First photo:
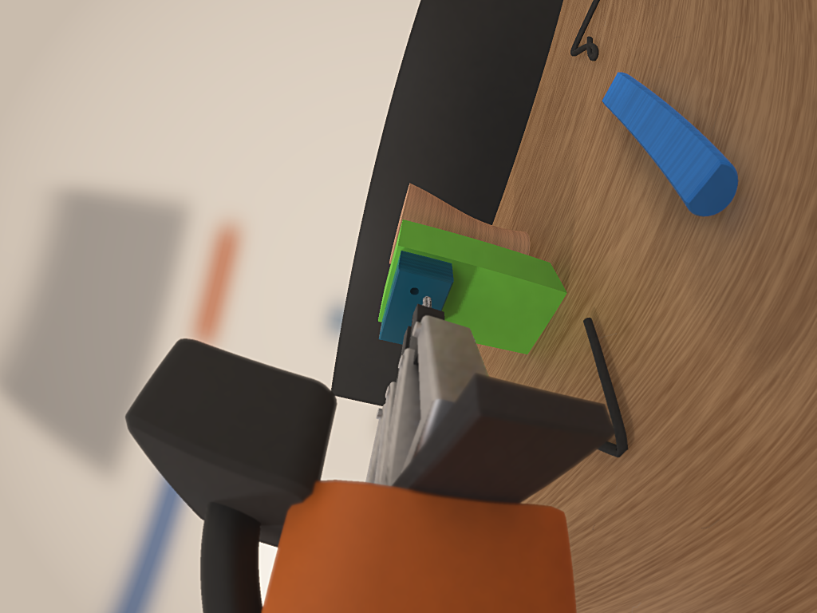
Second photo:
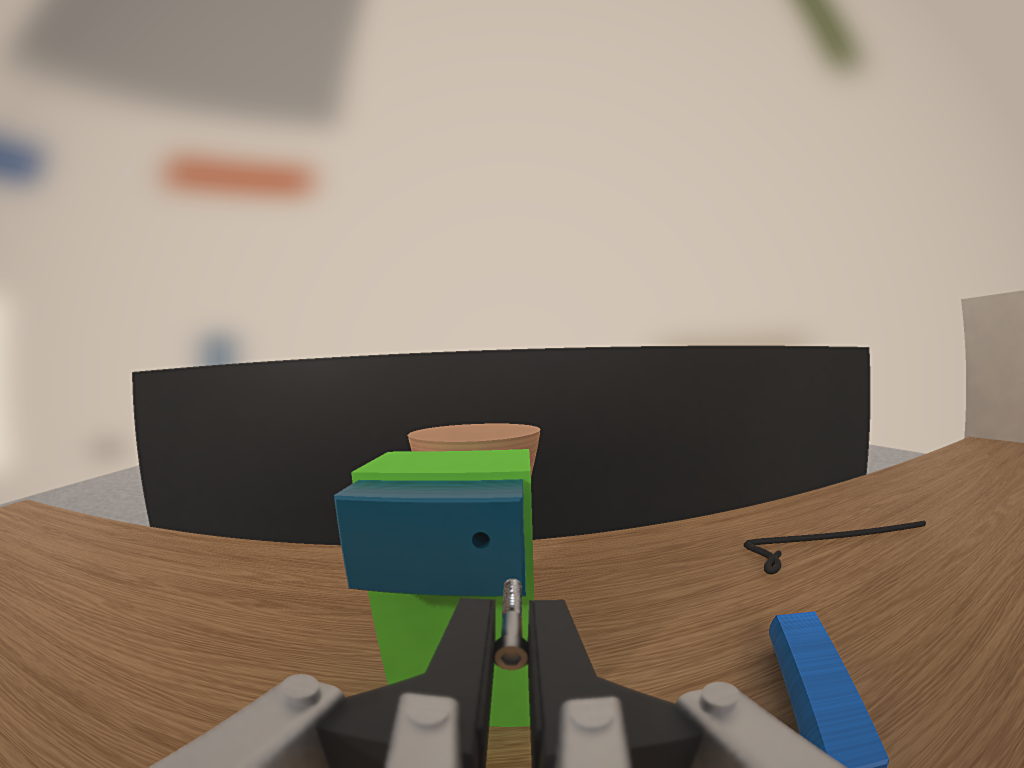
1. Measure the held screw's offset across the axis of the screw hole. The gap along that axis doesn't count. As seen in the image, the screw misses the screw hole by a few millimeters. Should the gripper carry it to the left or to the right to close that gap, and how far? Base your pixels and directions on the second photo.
To the left, 9 mm

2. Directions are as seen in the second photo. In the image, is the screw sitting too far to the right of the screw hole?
Yes

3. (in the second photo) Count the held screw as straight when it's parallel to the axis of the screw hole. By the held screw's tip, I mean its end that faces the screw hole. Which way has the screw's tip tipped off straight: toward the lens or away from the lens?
Away from the lens, by 2°.

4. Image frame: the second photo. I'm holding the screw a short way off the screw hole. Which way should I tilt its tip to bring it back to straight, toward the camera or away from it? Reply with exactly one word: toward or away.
toward

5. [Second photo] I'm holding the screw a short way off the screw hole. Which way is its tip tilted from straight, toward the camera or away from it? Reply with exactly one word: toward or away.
away

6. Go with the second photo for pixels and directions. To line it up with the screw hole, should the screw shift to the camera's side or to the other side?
the camera's side

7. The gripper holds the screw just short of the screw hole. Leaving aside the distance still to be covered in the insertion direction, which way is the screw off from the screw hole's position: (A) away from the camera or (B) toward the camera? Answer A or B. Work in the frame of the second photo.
A
